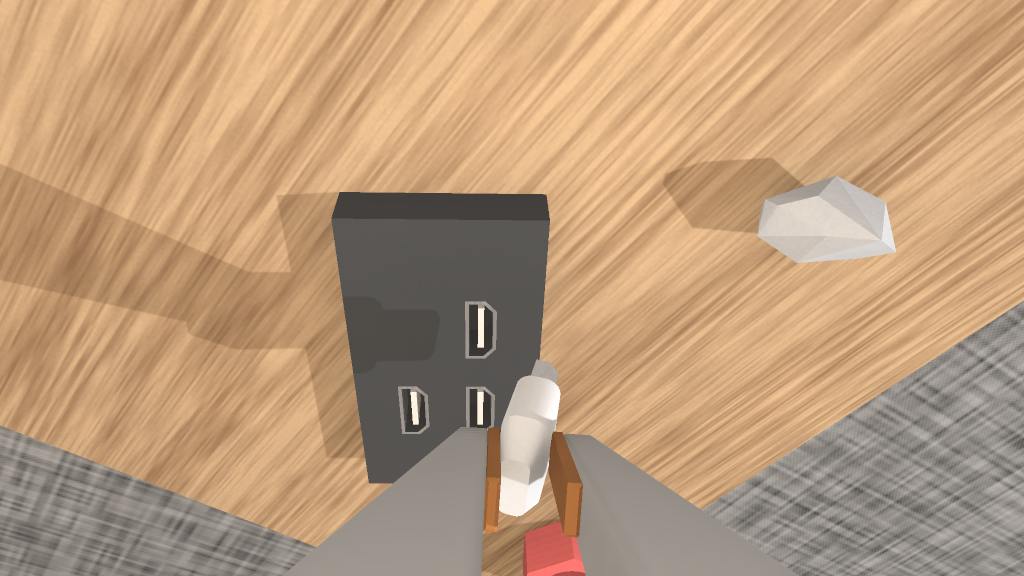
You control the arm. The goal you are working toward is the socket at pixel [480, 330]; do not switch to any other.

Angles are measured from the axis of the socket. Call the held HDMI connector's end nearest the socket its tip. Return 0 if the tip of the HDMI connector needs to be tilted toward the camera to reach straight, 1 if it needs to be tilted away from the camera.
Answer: 0
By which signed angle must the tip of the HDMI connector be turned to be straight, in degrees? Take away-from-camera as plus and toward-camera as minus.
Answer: -7.5°
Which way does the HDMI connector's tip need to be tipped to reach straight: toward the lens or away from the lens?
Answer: Toward the lens, by 7.5°.
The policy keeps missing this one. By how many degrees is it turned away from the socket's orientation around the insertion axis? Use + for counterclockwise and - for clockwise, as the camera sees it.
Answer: -2.0°
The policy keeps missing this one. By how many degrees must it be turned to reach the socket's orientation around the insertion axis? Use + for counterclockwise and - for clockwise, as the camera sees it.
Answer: 2.0°
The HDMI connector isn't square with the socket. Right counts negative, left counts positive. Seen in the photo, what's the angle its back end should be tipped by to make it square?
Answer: -15.1°
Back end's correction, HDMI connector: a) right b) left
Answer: a
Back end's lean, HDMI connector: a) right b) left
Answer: b
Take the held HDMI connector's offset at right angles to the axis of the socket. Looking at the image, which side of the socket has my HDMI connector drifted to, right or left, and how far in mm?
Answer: Right, 12.5 mm
